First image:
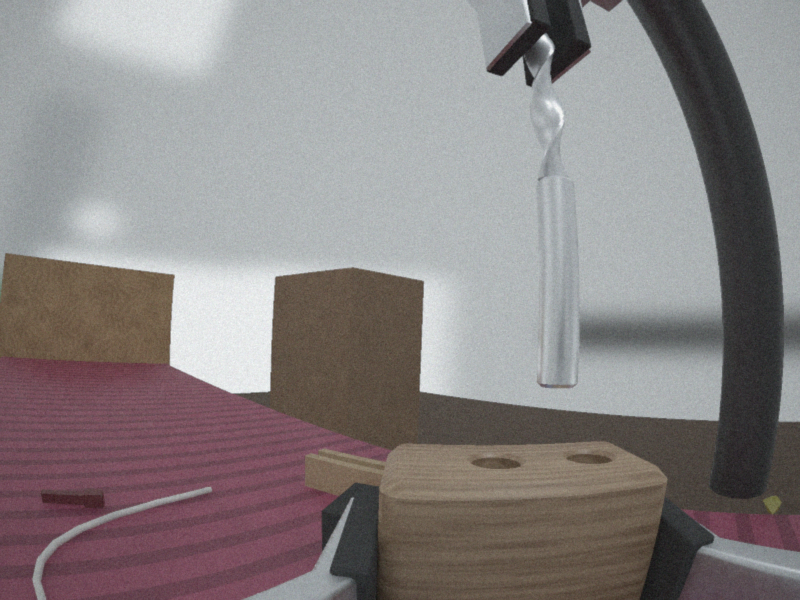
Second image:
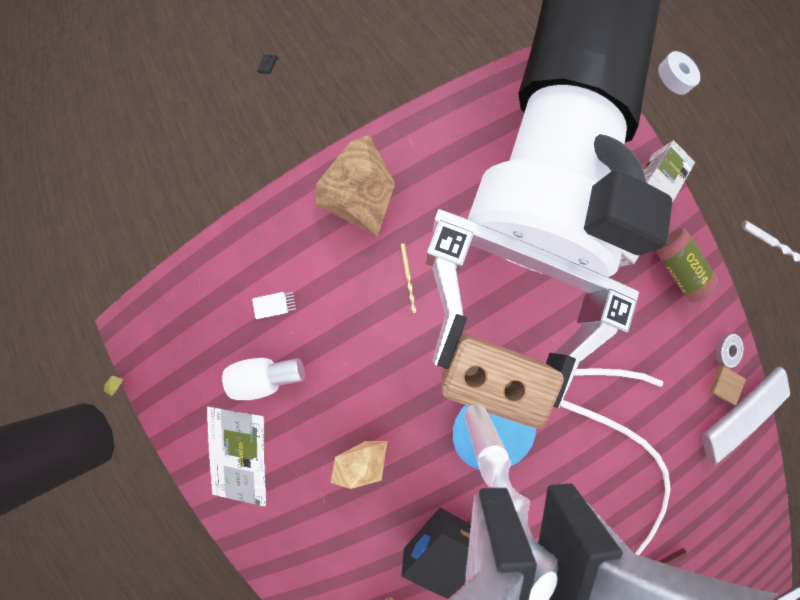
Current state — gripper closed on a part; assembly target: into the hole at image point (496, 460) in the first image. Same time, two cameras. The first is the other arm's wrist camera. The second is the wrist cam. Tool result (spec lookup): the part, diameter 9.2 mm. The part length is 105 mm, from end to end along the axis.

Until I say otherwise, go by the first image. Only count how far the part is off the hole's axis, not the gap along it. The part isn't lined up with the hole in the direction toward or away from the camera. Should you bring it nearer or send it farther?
Nearer

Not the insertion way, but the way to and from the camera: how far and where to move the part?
16.3 mm closer to the camera

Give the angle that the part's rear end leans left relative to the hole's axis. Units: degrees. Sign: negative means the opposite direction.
0.0

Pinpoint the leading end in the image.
(557, 386)

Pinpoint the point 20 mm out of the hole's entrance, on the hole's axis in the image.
(502, 354)

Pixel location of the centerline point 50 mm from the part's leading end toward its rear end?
(553, 170)

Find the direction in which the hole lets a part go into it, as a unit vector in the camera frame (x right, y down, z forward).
[-0.04, 0.99, -0.11]

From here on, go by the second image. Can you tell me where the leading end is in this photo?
(475, 414)

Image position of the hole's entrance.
(515, 391)

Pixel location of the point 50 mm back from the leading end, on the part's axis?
(495, 465)

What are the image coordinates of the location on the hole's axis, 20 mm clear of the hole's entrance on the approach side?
(525, 403)

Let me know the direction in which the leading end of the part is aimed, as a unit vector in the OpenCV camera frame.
[0.06, -0.01, 1.00]

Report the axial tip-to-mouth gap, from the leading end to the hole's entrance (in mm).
12.7 mm

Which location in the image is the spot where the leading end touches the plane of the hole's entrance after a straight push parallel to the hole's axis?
(472, 405)

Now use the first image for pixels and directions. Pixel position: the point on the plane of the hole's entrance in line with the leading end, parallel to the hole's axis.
(552, 442)
